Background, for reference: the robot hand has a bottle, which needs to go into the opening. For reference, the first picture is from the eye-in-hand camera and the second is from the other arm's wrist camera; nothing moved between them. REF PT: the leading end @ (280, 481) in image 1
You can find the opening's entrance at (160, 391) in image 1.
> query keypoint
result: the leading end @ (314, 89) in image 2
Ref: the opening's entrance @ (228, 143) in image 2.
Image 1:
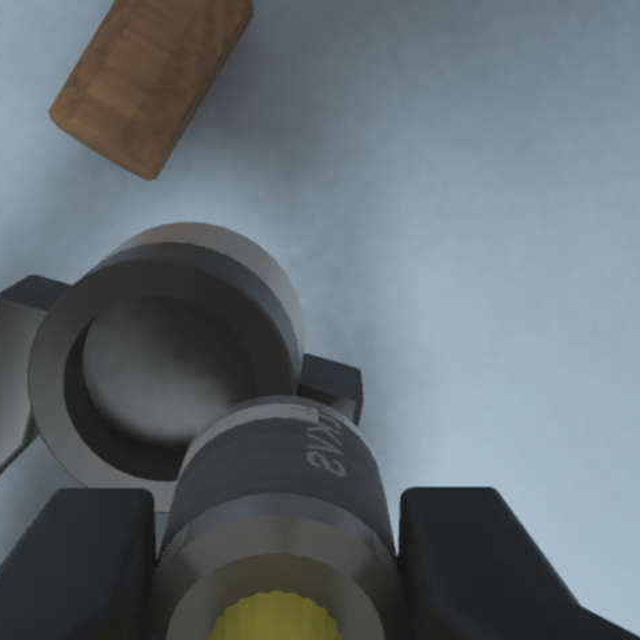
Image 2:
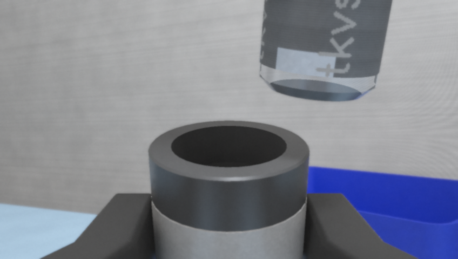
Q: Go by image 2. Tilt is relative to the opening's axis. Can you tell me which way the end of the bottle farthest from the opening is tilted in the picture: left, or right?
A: Right
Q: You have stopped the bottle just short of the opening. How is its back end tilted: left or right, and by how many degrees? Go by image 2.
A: Right, 3.5°
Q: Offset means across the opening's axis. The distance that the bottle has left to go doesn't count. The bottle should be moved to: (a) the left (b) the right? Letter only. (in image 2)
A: a
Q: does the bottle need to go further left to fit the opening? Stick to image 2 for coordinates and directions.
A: yes
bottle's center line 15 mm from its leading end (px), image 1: (278, 556)
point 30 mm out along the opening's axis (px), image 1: (93, 510)
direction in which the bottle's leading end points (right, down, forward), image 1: [-0.02, -0.29, 0.96]
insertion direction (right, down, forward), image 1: [0.04, -0.26, 0.96]
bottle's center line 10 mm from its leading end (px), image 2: (322, 32)
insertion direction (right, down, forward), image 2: [0.00, 0.95, 0.32]
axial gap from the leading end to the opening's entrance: 11.1 mm
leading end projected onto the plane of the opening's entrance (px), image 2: (310, 146)
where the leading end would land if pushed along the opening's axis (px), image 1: (287, 440)
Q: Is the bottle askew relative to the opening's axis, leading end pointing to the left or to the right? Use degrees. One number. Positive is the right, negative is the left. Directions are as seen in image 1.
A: -3.5
